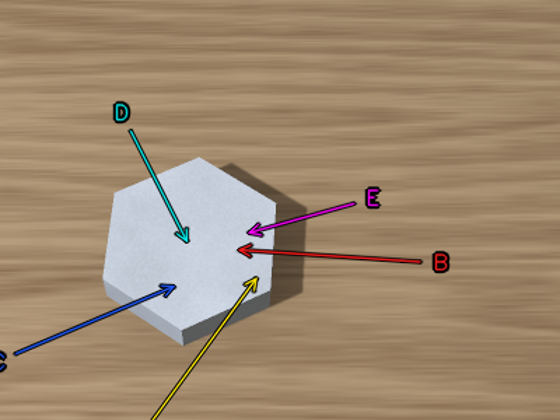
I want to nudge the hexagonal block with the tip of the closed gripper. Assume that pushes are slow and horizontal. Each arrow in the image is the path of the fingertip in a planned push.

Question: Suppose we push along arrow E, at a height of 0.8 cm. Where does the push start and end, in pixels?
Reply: From (354, 203) to (249, 232)

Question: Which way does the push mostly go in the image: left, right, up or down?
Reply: left

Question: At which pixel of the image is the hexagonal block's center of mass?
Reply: (191, 249)

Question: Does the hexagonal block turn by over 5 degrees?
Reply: No
